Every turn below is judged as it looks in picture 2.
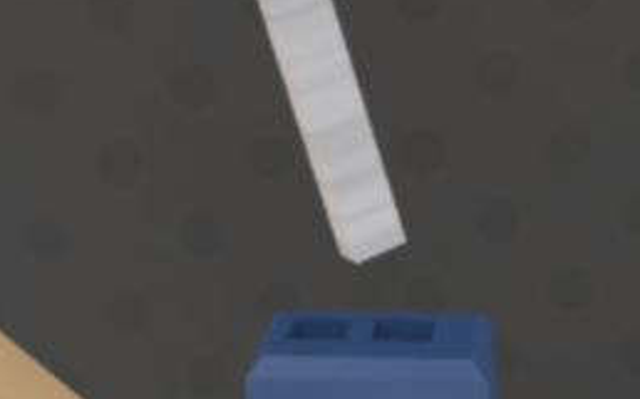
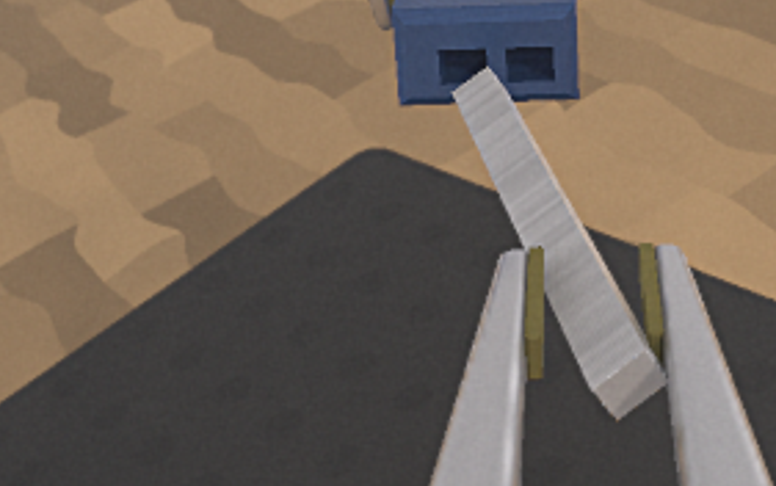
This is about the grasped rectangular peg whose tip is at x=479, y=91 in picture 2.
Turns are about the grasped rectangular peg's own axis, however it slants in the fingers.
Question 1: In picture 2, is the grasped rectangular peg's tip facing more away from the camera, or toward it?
Away

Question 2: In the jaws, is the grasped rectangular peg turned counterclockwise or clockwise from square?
Counterclockwise

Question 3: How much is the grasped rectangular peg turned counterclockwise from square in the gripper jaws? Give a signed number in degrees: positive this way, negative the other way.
+31.3
